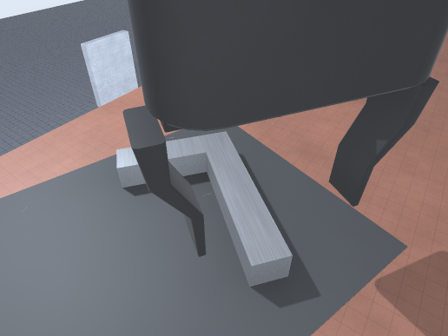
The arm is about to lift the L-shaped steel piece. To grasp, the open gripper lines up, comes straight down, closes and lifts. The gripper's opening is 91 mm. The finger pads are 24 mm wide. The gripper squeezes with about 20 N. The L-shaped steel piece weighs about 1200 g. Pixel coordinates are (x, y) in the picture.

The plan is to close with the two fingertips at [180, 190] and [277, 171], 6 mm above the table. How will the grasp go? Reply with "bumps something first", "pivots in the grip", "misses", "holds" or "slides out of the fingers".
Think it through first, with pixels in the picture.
Way in: clear.
The fingers overlap it by 18 mm from their tips.
Width at the pads: 27 mm
Once gripped, the pads press on it head-on.
Weight: about 1200 g
Center of mass: [207, 180], 18 mm horizontally from the middle of where it's gripped
The pads can hold that.
Answer: holds
